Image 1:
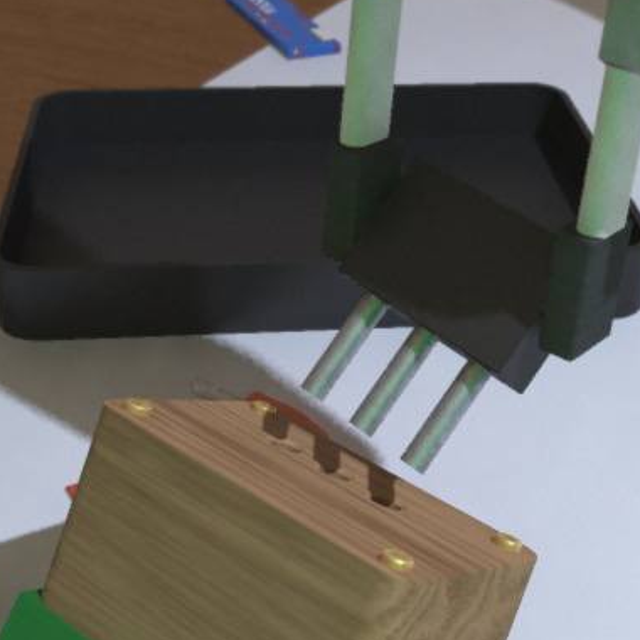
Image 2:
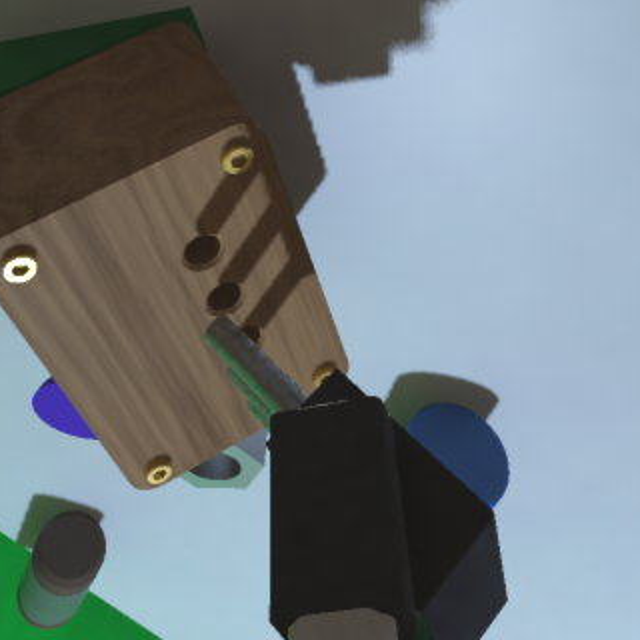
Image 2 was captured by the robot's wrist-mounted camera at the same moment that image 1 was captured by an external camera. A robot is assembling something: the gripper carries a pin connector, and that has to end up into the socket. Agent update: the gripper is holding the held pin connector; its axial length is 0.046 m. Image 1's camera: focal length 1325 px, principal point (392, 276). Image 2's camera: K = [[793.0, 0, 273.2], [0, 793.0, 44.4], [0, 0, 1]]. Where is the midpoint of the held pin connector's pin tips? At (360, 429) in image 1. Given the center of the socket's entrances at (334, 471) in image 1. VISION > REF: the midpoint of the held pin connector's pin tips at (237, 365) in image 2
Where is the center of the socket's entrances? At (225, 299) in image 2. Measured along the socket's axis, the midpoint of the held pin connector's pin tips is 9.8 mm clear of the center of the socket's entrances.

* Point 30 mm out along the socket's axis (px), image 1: (390, 313)
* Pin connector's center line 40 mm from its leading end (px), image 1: (491, 240)
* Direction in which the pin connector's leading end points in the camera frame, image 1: [-0.57, 0.82, -0.07]
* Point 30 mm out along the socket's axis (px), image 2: (297, 452)
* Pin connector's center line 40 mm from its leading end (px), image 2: (435, 568)
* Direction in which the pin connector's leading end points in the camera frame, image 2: [-0.66, -0.38, 0.65]
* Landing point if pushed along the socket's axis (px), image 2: (218, 321)
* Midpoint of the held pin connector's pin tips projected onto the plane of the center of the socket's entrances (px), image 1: (341, 481)
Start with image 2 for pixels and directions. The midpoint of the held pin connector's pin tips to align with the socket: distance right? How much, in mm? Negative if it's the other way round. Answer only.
3
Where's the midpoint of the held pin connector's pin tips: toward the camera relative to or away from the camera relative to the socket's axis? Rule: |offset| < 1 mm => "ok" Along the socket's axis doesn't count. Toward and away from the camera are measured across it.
Away
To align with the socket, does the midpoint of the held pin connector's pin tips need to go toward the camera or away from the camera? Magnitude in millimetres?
Toward, 4 mm
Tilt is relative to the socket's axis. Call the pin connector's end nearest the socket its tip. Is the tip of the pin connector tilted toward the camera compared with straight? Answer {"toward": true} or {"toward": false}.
{"toward": true}
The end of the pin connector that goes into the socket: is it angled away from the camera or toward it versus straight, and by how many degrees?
Toward the camera, 7°
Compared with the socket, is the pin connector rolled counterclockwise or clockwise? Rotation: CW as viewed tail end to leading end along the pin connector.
Counterclockwise
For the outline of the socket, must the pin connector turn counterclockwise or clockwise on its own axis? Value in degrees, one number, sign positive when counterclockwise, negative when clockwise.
-3
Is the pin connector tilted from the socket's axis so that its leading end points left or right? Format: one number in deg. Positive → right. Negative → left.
-18
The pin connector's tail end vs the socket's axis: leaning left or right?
Right
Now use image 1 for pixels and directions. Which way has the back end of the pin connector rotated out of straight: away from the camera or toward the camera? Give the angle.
Away from the camera, 11°
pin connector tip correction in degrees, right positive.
15
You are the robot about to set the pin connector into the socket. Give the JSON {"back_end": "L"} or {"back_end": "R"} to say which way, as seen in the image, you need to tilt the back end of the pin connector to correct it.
{"back_end": "L"}
